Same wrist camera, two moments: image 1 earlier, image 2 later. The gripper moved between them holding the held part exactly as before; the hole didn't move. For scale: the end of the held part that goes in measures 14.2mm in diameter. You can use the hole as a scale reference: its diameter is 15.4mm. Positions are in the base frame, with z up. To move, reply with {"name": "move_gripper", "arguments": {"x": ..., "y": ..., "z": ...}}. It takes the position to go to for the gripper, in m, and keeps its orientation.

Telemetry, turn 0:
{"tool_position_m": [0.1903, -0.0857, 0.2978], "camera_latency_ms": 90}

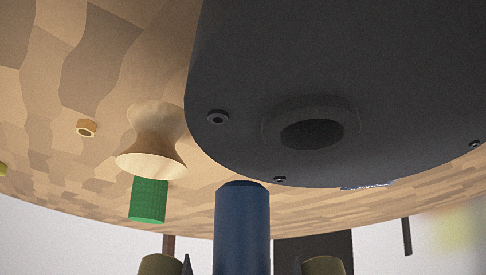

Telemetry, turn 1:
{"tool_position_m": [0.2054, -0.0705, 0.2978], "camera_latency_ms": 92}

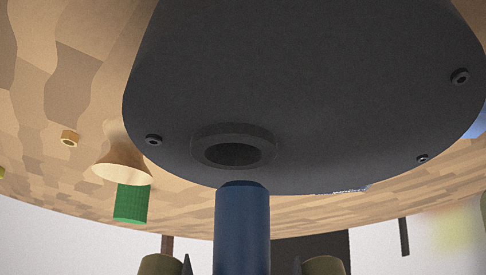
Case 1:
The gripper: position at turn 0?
[0.1903, -0.0857, 0.2978]
